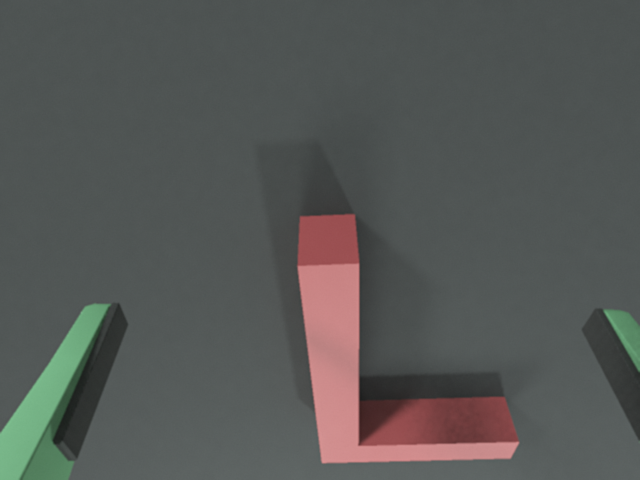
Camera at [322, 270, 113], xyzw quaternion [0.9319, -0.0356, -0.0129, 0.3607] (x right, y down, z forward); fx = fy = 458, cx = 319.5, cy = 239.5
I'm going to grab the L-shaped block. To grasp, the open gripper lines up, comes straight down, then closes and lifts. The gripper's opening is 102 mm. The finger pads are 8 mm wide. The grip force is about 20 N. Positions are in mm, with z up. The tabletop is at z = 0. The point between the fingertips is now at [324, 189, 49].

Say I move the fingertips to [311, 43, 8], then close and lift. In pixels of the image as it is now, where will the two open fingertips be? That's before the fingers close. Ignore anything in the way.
[230, 432] and [433, 434]

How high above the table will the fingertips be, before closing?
8 mm

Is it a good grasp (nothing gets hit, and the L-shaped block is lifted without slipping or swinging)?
No.
